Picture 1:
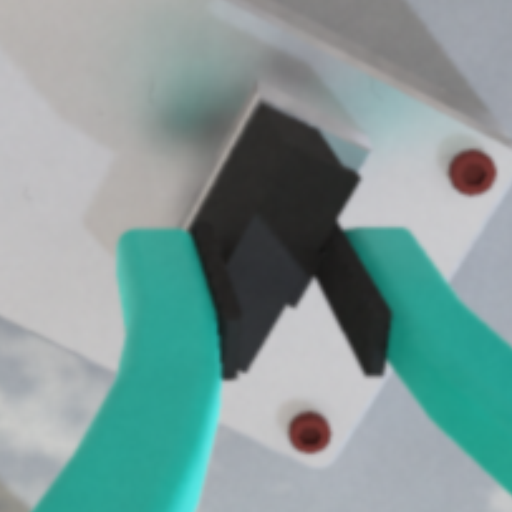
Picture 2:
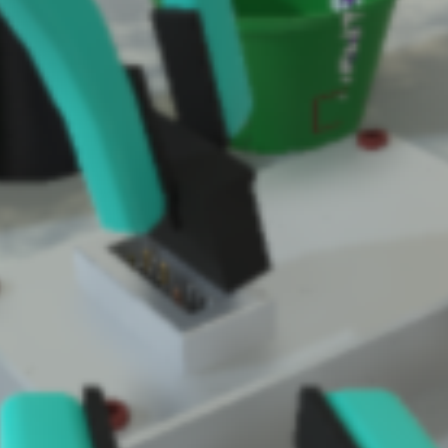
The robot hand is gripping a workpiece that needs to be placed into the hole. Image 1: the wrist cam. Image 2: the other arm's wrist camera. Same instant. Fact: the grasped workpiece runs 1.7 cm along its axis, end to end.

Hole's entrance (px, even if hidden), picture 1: (253, 233)
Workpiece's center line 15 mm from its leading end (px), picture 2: (180, 163)
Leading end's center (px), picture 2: (203, 250)
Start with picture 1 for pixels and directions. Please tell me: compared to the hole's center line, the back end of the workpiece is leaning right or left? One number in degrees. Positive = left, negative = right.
-9
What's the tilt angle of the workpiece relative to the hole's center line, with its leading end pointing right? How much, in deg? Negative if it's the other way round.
-9
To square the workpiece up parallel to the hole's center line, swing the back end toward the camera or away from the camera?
Toward
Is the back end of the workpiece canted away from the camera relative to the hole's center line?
Yes
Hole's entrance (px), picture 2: (169, 270)
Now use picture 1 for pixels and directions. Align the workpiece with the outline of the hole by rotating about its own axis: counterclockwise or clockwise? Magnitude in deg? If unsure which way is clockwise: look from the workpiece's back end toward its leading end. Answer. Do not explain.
0°
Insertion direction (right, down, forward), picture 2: [0.11, 0.80, 0.59]
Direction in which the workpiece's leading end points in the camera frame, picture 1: [-0.09, -0.39, 0.91]
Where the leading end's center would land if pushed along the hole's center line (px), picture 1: (241, 191)
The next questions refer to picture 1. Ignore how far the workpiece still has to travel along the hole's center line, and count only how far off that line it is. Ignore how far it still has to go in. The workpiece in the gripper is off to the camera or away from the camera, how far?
To the camera, 5.2 mm.
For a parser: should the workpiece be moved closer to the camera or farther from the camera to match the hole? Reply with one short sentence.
It should be moved farther from the camera.
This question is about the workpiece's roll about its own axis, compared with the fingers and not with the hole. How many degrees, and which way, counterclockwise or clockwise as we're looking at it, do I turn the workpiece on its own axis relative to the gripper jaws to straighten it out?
25 degrees counterclockwise
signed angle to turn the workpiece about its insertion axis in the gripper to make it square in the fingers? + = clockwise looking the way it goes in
-25°
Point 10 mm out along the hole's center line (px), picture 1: (254, 262)
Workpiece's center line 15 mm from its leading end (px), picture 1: (264, 255)
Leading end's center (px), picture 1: (241, 201)
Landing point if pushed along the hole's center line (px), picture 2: (205, 272)
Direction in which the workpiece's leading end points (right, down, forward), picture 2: [0.27, 0.72, 0.64]
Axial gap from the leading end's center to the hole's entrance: 3.6 mm
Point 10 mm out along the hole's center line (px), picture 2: (163, 209)
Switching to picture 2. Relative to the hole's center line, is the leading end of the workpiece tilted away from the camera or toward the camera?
Away
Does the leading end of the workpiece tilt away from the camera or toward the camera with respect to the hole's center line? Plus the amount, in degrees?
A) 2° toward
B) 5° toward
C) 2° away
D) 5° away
D
